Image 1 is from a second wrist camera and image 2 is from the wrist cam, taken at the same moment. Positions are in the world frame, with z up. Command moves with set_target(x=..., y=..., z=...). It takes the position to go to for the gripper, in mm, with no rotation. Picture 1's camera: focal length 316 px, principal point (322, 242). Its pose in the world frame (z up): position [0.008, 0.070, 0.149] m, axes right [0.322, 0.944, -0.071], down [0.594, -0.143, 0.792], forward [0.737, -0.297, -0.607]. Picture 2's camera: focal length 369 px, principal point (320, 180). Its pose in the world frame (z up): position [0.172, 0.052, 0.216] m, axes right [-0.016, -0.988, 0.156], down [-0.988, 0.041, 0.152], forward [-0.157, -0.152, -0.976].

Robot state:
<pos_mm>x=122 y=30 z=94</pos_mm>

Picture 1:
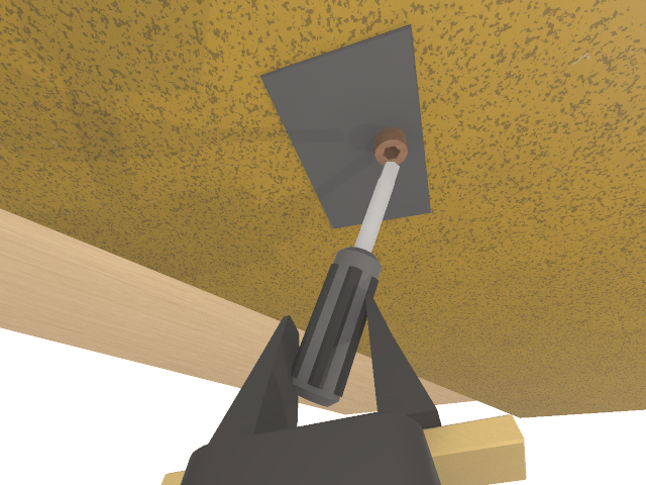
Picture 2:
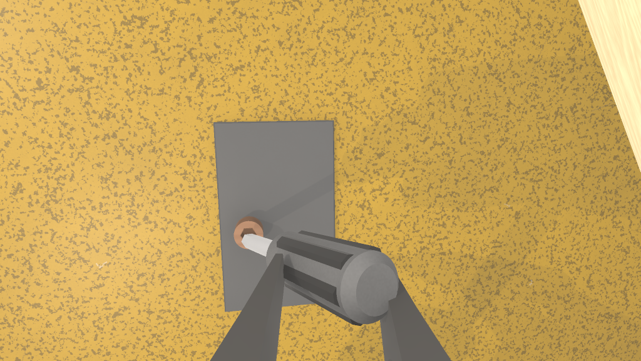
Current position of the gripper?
x=122 y=30 z=94
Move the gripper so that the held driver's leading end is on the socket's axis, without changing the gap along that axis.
set_target(x=122, y=30, z=94)
